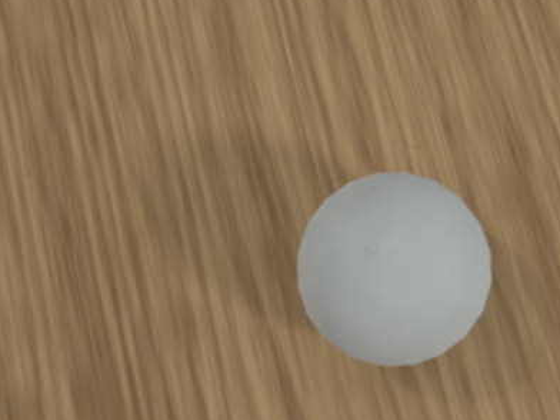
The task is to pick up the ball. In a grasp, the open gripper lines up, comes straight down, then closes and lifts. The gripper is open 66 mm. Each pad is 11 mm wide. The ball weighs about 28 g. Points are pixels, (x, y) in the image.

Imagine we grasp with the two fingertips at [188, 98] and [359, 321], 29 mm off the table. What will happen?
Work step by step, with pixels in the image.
Way in: a finger hits the ball at [375, 299].
Answer: A finger hits the ball on the way in.
